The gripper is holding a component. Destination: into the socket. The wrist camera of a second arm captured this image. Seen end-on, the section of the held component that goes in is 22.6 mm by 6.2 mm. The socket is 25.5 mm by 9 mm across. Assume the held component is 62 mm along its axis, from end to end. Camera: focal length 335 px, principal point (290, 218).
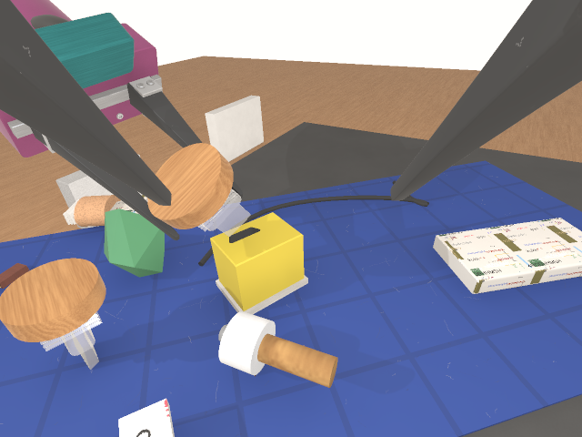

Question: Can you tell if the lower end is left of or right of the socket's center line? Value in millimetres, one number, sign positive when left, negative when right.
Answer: 2.3
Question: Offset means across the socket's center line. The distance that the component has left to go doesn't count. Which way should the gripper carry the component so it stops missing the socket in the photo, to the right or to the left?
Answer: It should carry it to the right.
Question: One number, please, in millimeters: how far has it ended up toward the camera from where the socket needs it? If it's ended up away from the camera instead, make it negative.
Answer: -4.9 mm
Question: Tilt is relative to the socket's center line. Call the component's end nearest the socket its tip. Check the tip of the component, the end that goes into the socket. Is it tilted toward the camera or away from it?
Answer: Away from it
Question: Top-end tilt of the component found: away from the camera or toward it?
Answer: The top end is tilted 24.0° toward the camera.
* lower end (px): (238, 223)
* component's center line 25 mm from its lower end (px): (219, 208)
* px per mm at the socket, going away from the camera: 0.8
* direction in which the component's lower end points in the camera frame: [0.39, 0.42, 0.82]
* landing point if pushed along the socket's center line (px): (239, 230)
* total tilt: 34.8°
